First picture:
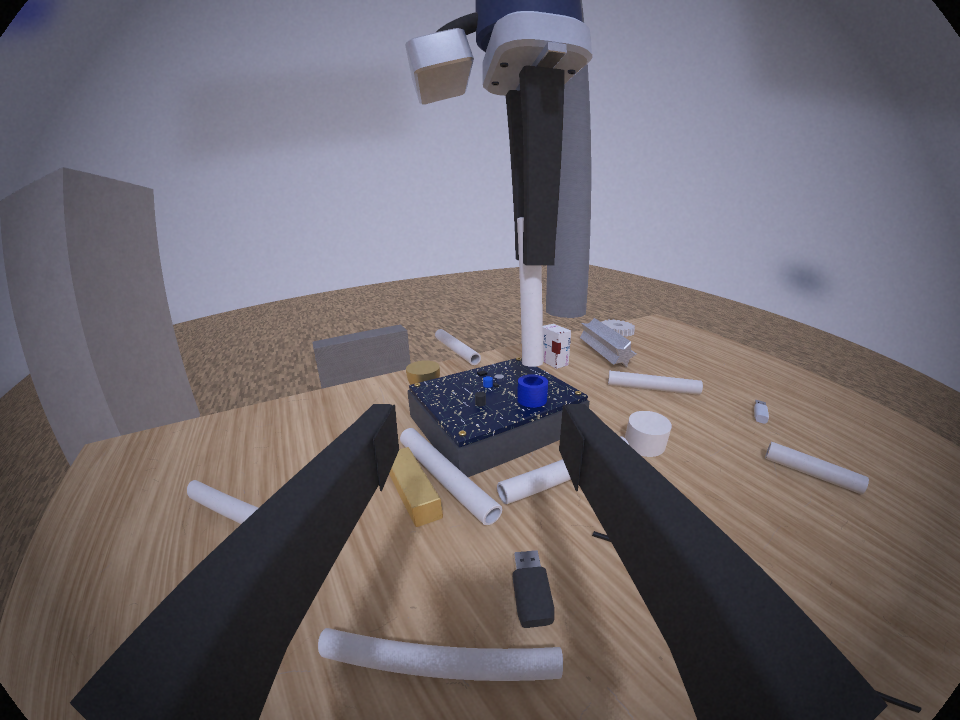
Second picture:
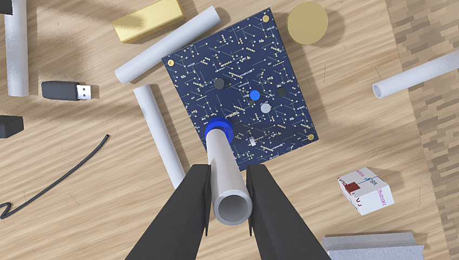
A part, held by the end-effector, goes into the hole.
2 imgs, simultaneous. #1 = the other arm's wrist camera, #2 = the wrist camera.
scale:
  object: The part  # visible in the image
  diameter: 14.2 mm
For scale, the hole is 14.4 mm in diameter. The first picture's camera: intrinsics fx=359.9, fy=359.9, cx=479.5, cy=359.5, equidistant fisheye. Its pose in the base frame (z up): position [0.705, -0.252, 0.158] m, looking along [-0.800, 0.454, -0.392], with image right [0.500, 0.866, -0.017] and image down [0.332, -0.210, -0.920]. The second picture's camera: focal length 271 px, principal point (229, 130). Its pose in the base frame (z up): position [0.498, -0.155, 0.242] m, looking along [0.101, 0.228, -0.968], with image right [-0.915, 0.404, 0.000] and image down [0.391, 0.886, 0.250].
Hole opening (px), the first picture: (533, 380)
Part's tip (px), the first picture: (532, 363)
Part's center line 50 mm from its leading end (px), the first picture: (531, 289)
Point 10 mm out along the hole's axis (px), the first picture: (533, 368)
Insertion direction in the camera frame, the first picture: [0.02, 0.92, 0.39]
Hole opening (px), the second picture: (219, 135)
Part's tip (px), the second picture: (216, 138)
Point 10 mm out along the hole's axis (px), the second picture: (218, 138)
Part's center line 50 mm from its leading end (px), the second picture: (222, 163)
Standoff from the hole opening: 14 mm
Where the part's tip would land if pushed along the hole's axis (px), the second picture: (217, 133)
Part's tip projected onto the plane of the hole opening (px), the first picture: (531, 382)
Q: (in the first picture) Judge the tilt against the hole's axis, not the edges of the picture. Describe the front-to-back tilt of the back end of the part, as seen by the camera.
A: Leaning away from the camera
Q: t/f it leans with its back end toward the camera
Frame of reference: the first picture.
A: false
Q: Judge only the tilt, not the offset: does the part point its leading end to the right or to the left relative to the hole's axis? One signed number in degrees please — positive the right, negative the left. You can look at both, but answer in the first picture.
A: 3
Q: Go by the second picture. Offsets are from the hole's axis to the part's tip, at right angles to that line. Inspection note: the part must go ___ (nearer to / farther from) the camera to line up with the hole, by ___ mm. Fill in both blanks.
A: Farther from, 1 mm
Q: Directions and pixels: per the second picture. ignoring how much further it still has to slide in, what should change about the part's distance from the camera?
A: make it farther
